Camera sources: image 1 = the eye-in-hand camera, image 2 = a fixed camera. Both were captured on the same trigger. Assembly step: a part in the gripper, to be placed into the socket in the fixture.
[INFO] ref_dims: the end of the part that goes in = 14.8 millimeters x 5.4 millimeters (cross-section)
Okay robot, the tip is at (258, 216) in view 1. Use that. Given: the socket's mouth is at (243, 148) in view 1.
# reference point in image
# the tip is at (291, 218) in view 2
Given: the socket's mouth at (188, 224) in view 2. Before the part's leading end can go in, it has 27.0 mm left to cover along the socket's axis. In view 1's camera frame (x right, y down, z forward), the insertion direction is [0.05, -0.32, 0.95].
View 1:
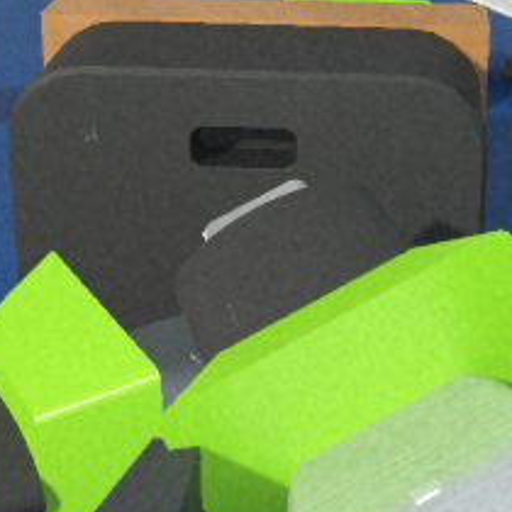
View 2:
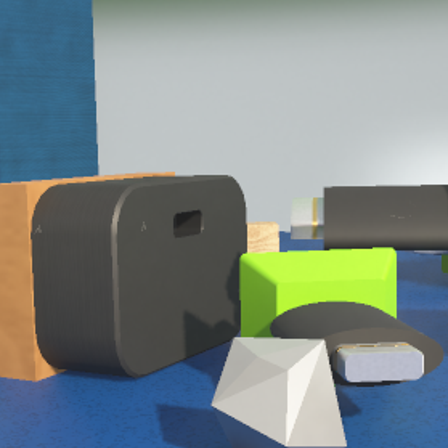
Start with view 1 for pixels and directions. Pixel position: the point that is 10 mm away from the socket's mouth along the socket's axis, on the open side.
(234, 174)

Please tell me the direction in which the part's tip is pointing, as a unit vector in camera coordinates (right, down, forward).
[-0.31, -0.31, 0.90]

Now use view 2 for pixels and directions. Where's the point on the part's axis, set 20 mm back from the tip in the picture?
(372, 217)

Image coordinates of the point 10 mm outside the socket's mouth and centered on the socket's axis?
(222, 224)

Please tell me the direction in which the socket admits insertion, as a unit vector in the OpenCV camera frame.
[-0.84, -0.04, 0.55]

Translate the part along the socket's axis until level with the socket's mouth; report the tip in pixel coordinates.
(198, 217)

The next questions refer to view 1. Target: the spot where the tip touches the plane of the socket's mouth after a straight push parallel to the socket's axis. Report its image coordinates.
(279, 141)

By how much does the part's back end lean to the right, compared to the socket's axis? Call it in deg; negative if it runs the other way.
20

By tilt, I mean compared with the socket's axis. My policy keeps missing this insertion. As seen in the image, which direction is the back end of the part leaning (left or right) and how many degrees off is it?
Right, 20 degrees

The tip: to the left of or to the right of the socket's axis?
Right

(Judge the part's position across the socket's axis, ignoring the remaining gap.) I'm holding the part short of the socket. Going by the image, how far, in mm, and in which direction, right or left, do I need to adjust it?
4.8 mm, left

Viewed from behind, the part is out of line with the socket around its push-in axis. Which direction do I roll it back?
Clockwise

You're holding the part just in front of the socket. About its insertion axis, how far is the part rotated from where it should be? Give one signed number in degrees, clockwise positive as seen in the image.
-23°

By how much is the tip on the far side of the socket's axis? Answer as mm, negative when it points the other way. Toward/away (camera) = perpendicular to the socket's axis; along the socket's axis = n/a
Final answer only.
-2.9

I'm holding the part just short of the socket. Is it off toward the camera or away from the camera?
It's off toward the camera.

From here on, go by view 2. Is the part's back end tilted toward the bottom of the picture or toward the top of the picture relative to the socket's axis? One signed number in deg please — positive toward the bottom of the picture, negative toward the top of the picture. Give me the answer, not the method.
-1
